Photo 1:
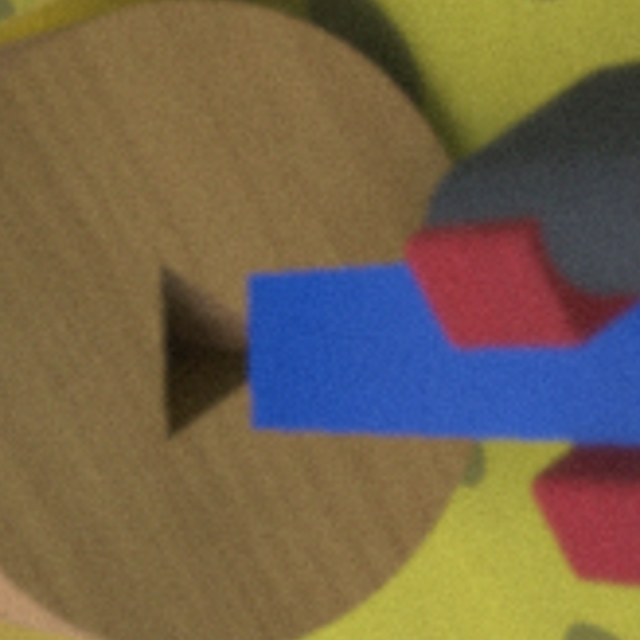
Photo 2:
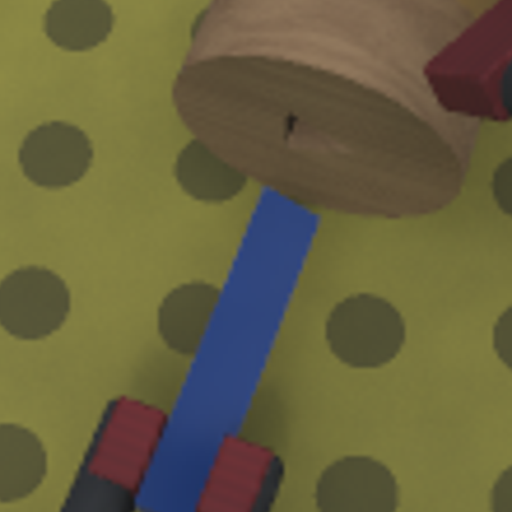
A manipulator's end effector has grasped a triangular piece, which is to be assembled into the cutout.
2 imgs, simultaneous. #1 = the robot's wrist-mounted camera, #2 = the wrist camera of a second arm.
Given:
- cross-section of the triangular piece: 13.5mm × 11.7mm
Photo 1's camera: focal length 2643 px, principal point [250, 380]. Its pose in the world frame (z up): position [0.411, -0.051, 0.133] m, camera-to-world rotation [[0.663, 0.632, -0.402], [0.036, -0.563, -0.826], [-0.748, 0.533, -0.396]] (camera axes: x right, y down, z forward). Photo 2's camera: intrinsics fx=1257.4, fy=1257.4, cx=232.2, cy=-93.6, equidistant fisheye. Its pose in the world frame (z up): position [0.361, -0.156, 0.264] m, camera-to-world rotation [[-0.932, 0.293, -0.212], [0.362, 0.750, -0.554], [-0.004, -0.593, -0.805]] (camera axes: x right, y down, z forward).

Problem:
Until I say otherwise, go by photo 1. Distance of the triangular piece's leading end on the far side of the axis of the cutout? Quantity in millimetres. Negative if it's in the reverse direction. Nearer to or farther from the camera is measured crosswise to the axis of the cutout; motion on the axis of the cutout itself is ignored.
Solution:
0
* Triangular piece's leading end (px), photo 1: [288, 350]
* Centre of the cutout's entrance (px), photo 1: [209, 350]
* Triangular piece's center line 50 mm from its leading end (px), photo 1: [624, 345]
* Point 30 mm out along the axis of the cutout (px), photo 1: [372, 347]
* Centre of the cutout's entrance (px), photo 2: [308, 137]
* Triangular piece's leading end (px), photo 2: [282, 205]
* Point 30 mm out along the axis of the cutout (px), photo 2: [257, 269]
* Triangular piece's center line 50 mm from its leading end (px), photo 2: [189, 439]
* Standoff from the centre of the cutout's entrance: 16 mm
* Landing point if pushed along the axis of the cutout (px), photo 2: [308, 137]
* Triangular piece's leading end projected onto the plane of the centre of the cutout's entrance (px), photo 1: [207, 352]
